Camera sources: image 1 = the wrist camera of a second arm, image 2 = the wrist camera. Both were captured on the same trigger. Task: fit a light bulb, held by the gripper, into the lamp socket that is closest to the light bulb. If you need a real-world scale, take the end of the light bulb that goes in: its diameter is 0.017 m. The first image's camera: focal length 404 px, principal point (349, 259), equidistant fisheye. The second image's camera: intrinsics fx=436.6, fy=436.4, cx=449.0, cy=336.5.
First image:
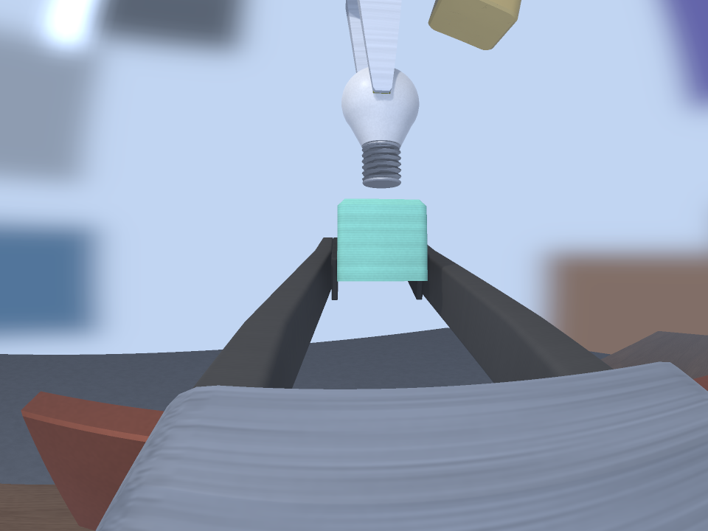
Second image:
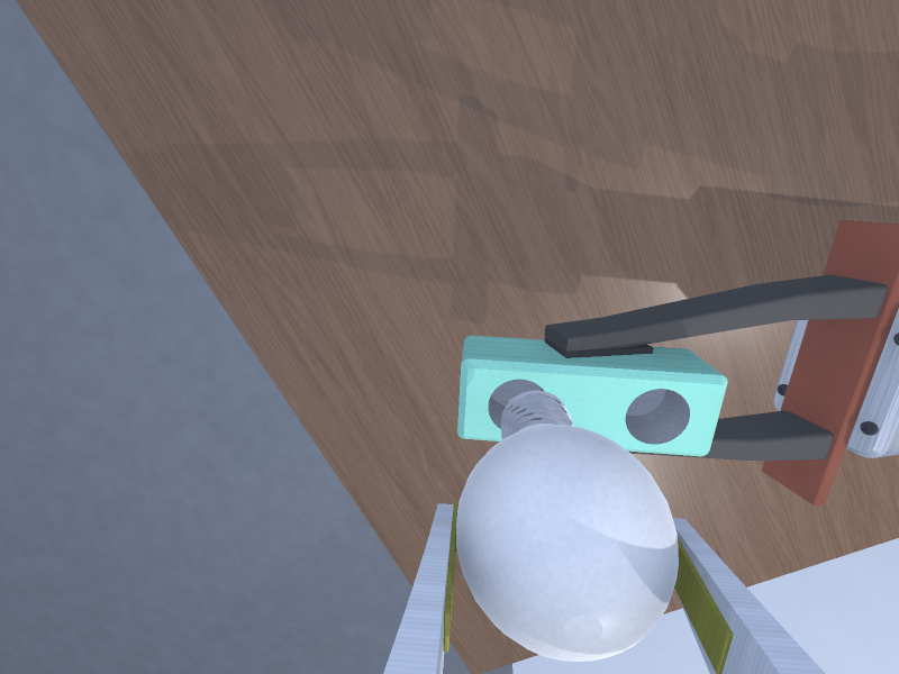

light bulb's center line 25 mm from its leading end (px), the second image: (549, 483)
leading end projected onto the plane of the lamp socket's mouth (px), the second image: (527, 390)
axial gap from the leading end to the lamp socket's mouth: 16.5 mm
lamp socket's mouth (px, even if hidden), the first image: (369, 223)
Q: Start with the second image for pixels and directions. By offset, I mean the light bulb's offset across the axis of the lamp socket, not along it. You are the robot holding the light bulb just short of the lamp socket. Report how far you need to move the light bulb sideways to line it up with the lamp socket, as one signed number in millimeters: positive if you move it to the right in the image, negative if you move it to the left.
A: -3.4 mm
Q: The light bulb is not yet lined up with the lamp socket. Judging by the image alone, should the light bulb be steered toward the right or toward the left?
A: Toward the left
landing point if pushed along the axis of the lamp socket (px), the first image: (382, 223)
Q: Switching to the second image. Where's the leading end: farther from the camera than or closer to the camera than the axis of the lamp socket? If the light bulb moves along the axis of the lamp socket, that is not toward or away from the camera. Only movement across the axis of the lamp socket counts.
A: closer
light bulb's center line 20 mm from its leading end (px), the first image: (381, 139)
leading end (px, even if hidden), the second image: (534, 419)
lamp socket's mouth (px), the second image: (518, 407)
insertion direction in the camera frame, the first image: [0.00, 1.00, -0.04]
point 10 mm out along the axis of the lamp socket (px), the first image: (368, 200)
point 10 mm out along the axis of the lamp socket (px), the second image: (521, 424)
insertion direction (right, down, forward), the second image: [0.07, -0.31, 0.95]
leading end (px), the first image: (381, 184)
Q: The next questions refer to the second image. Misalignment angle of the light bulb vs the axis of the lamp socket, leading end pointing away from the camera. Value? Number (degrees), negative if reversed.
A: 0
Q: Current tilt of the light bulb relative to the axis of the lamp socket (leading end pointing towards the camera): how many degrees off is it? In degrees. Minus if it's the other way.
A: 0
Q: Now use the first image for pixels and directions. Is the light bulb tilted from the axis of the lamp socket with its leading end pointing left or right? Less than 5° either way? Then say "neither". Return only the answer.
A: neither
